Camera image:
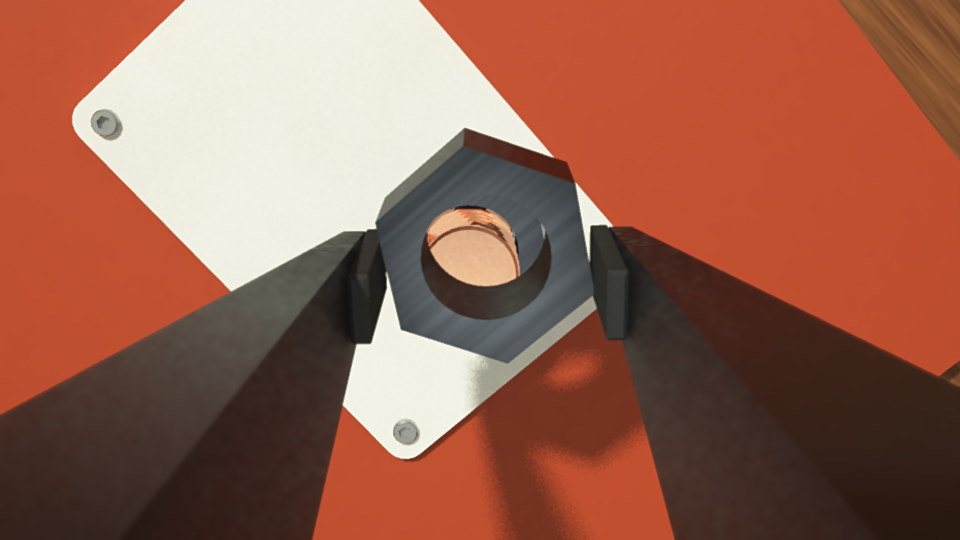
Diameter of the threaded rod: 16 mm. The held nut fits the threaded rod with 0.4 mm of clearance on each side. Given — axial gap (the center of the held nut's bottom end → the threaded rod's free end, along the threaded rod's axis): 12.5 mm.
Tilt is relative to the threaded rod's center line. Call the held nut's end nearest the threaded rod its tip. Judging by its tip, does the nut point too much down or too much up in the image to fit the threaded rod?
up
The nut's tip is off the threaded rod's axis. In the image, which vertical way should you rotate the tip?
Down
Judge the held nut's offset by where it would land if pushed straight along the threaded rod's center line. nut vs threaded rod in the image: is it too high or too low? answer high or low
high
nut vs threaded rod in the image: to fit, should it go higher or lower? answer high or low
low
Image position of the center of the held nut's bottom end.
(485, 229)
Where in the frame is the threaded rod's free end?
(469, 275)
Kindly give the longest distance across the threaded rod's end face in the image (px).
93 px
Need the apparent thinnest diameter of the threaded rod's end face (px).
89 px
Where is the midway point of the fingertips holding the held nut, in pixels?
(487, 256)
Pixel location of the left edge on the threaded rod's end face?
(422, 275)
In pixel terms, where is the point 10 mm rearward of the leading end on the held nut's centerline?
(486, 250)
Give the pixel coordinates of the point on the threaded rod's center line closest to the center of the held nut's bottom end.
(469, 298)
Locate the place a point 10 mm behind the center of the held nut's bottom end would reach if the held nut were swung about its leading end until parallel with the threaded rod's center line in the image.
(486, 246)
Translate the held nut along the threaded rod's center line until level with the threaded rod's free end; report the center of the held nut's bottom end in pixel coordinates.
(484, 211)
